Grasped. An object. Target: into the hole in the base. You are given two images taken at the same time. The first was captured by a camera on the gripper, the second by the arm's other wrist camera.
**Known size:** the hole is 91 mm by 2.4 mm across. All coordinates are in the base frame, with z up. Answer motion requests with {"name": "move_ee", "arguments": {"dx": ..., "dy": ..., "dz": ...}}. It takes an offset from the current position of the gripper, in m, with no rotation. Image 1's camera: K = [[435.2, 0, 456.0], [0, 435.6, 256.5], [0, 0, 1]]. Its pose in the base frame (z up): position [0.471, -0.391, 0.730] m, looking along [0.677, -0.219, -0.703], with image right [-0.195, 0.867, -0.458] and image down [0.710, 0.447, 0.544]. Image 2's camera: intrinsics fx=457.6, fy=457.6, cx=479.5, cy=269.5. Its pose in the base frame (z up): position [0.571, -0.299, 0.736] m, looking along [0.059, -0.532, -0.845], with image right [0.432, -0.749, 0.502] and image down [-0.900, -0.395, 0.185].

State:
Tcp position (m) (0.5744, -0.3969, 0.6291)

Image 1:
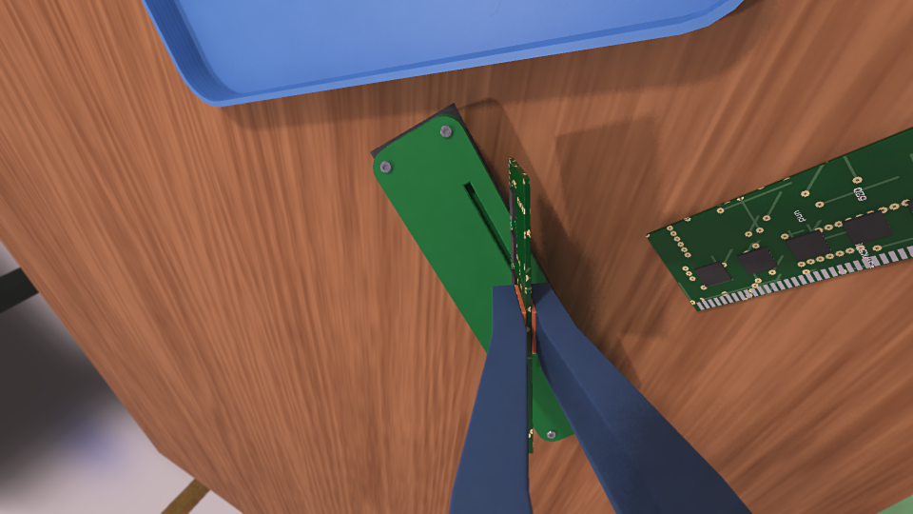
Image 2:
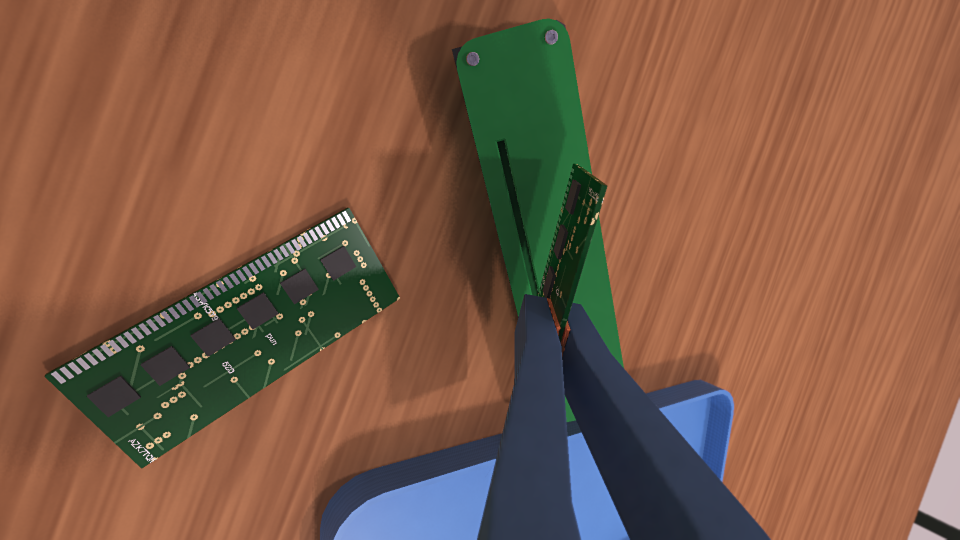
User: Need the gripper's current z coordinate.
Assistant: 0.6291
